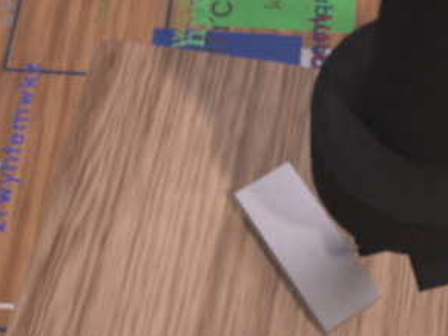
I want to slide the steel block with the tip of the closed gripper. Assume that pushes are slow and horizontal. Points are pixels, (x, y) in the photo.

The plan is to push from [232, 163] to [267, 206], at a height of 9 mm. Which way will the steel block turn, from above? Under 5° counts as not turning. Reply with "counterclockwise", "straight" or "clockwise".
straight
